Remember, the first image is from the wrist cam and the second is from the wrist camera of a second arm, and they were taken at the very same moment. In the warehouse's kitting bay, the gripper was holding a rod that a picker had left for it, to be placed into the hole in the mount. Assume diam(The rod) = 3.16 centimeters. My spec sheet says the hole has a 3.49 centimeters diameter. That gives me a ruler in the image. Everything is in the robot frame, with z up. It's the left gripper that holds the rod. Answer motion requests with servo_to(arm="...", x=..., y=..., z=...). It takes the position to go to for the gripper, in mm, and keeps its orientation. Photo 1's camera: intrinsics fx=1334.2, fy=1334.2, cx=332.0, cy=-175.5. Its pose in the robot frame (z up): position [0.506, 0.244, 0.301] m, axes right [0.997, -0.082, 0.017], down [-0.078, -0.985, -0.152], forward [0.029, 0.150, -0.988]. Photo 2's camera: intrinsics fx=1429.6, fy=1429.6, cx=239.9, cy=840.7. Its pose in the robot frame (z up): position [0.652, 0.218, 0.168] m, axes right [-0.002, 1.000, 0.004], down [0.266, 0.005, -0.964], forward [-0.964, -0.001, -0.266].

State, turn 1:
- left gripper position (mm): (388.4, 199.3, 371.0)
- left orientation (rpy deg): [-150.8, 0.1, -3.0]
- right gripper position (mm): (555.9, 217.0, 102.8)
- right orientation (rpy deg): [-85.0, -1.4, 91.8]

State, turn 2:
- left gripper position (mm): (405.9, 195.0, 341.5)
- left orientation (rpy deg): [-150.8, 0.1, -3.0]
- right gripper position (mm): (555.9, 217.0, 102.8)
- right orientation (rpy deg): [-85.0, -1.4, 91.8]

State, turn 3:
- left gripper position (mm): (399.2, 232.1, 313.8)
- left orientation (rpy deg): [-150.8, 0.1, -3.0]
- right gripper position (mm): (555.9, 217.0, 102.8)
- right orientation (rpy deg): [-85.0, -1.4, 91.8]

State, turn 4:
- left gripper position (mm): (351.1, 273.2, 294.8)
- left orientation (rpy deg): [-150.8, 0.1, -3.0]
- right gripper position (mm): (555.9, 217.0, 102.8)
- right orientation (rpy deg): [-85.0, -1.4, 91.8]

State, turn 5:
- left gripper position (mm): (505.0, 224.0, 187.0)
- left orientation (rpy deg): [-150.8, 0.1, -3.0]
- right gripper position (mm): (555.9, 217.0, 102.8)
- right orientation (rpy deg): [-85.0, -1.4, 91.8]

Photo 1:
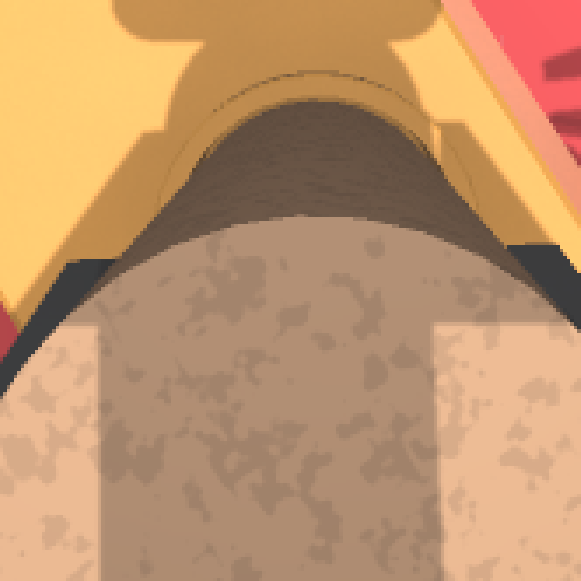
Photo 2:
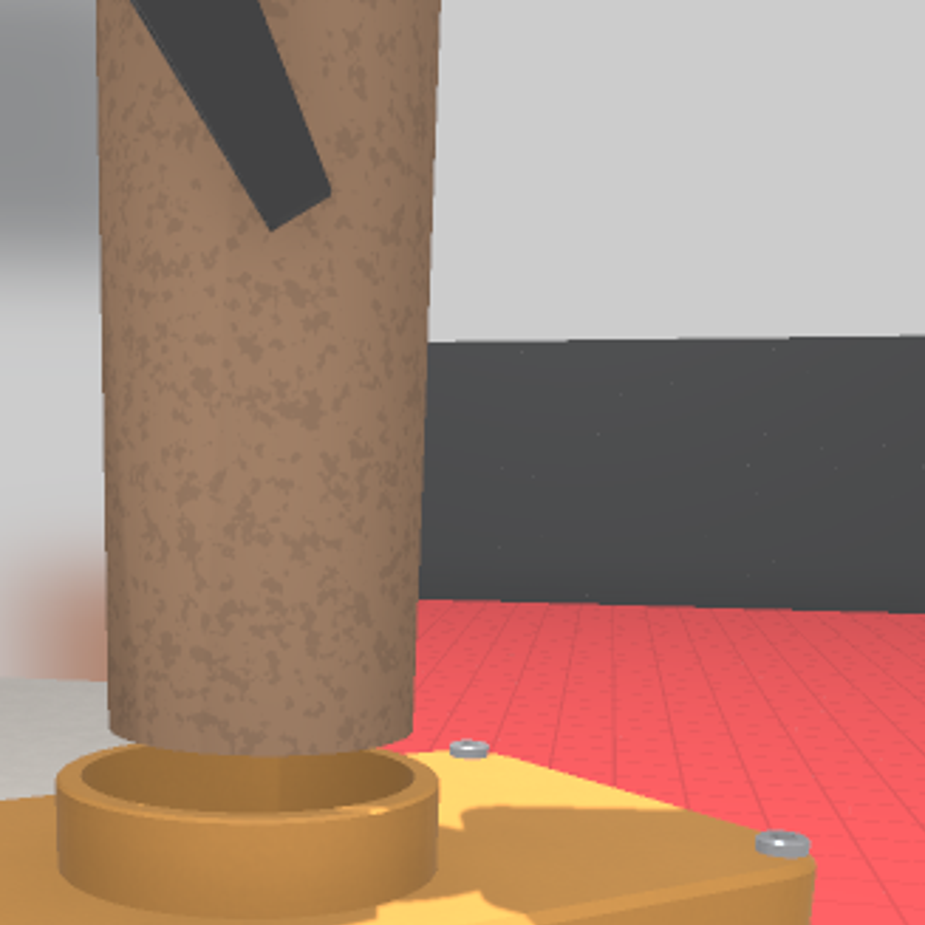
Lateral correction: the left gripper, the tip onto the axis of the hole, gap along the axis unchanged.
servo_to(arm="left", x=505.0, y=222.7, z=187.0)
